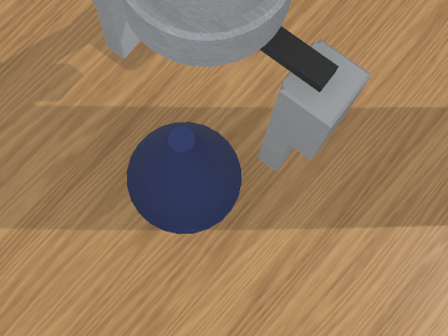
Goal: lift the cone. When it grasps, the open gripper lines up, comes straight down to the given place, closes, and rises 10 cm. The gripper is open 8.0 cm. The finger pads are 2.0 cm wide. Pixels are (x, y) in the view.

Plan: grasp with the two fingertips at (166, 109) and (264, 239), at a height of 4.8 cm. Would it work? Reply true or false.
true
